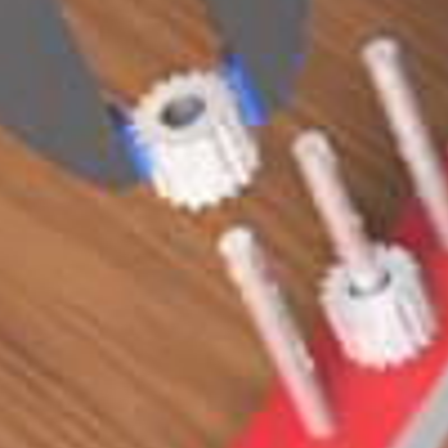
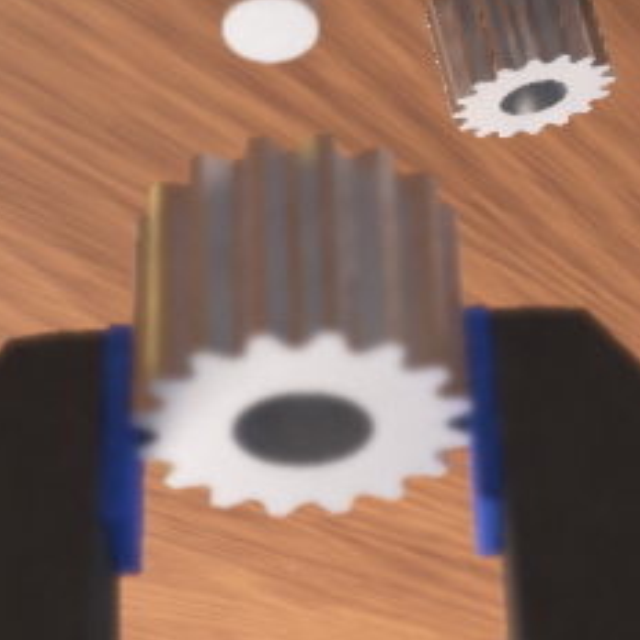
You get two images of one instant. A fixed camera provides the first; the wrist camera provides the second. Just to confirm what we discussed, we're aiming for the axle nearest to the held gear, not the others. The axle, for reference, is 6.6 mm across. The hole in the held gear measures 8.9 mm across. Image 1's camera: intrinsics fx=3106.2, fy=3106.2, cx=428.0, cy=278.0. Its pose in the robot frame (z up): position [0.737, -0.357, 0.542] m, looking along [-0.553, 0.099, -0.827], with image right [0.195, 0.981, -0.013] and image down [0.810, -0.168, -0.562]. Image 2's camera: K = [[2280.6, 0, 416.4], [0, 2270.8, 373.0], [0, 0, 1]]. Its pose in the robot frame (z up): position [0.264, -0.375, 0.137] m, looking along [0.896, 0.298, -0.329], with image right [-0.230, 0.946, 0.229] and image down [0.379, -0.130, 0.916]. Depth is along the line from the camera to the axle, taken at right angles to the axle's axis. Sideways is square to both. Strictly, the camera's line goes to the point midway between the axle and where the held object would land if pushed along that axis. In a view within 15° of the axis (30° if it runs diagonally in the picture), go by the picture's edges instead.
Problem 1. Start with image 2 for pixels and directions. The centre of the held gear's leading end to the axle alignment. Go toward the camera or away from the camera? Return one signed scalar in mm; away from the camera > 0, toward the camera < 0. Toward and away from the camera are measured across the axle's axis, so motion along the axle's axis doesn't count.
1
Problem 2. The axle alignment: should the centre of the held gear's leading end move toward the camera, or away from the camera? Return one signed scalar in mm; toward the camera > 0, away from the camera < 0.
-1
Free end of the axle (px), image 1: [235, 241]
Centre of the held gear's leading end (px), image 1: [208, 166]
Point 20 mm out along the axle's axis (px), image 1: [200, 169]
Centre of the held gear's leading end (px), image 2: [297, 236]
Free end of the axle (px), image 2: [270, 29]
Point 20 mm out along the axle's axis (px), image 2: [274, 257]
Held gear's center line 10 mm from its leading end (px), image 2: [300, 364]
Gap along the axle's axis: 19 mm
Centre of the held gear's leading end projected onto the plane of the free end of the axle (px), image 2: [291, 20]
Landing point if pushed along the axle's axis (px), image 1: [240, 235]
